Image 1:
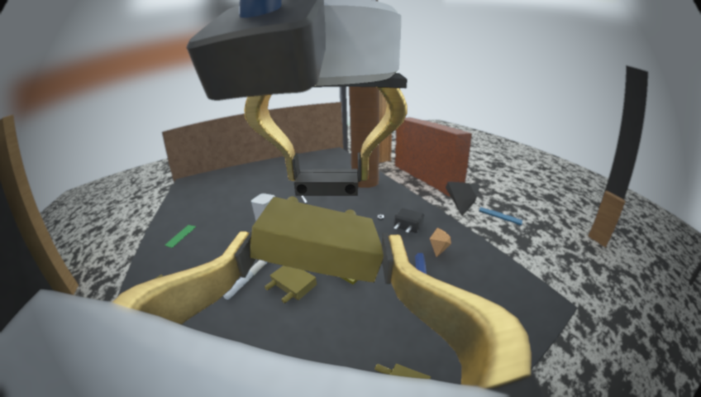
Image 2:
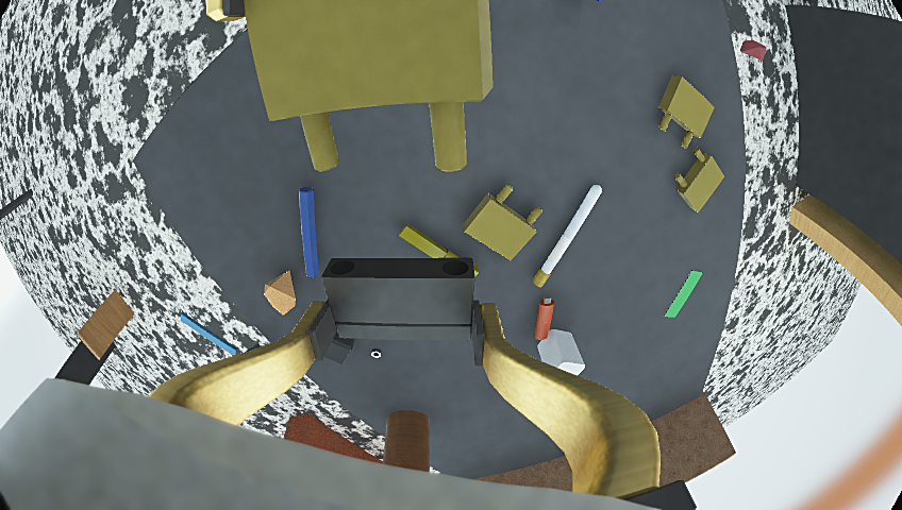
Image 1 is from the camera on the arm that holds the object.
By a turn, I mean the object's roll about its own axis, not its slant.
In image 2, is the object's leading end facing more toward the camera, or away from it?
Away
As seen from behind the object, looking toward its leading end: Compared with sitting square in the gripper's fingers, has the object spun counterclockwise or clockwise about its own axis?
Clockwise
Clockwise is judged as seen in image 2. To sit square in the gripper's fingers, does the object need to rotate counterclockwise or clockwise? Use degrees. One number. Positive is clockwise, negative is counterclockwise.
-15
